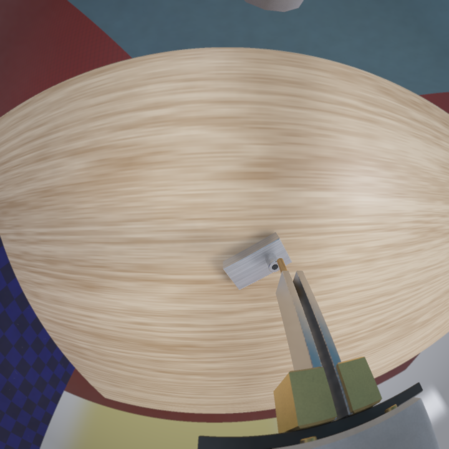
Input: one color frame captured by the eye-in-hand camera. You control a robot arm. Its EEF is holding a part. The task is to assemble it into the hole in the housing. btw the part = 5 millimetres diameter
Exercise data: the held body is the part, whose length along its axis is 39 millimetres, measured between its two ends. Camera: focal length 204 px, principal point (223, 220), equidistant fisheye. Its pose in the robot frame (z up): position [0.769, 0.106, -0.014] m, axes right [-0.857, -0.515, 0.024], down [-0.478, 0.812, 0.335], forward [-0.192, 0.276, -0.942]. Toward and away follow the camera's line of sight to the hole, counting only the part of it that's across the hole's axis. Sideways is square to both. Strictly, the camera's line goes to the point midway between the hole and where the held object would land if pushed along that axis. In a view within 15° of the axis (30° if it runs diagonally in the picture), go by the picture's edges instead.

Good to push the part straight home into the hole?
No. Tilt the part's rear end 4° right and 3° towards the camera, pivoting on its leading end. Move the part 0.57 cm left and 0.45 cm away from the camera. Then guide it straight in.
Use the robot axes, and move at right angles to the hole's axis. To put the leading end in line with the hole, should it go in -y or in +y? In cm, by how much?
0.72 cm +y
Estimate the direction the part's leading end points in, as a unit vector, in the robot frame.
[0.01, -0.09, -1.00]
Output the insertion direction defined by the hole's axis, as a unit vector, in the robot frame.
[0.00, 0.00, -1.00]
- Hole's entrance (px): (274, 267)
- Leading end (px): (280, 260)
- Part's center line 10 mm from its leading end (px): (282, 268)
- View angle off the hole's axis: 36°
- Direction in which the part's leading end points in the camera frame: [0.01, -0.42, 0.91]
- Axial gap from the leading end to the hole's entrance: 0.14 cm
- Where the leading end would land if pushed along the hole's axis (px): (279, 259)
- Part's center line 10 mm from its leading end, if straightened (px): (283, 267)
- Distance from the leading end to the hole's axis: 0.72 cm
